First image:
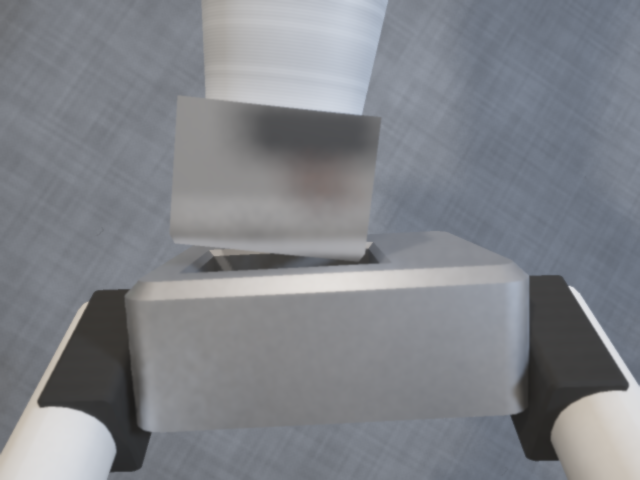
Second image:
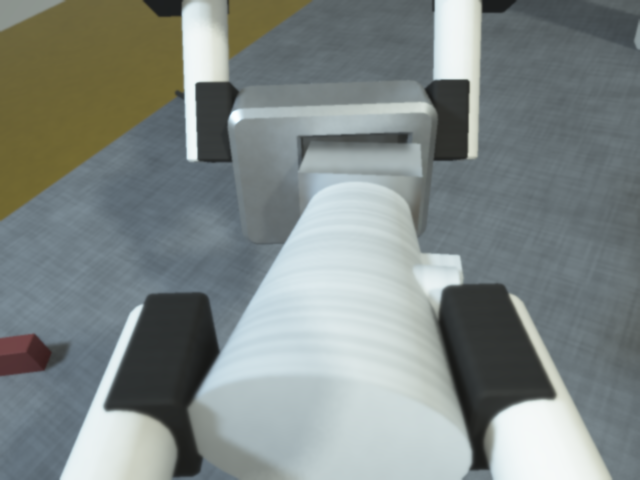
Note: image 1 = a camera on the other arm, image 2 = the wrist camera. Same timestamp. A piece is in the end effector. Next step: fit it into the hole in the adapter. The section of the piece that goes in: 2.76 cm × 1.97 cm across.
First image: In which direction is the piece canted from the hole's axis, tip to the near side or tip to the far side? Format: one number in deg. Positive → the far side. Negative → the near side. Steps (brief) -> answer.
If it were straight, the piece would be seen about 83° from end-on
It's seen about 80° from end-on
Its rear end leans 83 - 80 = 3° to the near side, so its tip points to the far side
Answer: +3
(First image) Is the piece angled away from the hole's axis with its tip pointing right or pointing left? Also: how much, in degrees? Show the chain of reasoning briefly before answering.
Tip at [271, 240]
30 mm back along its center line: [289, 46]
If it were straight, that would be at [260, 46]
The difference has a component of 29.3 px right
At about 6.59 px/mm, that's 29.3 / 6.59 = 4.4 mm
Its rear end leans asin(4.4 / 30) = 8° that way, so its tip points left
Answer: left, 8°
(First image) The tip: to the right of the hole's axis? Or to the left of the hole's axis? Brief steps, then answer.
Tip at [271, 240], hole at [288, 255]
Gap along the axis ≈ 2.5 mm
Pushed straight in, it lands at [272, 256]
Its miss has a component of 15.7 px left
Scale that way ≈ 6.23 px/mm
Offset = 15.7 / 6.23 = 2.5 mm
Answer: left
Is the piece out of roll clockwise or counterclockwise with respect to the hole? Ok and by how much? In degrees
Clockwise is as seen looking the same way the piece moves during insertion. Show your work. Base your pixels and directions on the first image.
Across its tip, its midline runs from [190, 232] to [353, 249]
Matched to the hole, that would run from [190, 232] to [353, 249]
So it's rolled about 0°
Answer: 0°
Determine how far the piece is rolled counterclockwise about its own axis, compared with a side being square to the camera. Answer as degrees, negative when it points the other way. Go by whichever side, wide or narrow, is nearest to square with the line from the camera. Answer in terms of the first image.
-3
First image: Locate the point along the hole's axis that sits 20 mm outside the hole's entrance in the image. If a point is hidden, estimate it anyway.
[281, 129]
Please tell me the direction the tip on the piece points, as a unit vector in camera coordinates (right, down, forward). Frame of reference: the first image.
[-0.10, 0.98, 0.16]
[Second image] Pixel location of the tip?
[364, 175]
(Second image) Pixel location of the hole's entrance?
[354, 172]
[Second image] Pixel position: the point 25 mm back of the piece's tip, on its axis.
[356, 223]
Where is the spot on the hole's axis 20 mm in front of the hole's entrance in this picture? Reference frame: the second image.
[359, 211]
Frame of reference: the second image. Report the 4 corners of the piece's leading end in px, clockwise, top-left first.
[314, 141], [417, 143], [412, 208], [316, 204]
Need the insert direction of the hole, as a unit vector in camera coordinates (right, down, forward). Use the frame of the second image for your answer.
[0.00, -0.56, 0.83]
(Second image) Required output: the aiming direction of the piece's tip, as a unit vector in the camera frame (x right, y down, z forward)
[0.15, -0.53, 0.84]
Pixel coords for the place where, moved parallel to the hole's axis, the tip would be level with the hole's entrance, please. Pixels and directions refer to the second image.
[363, 171]
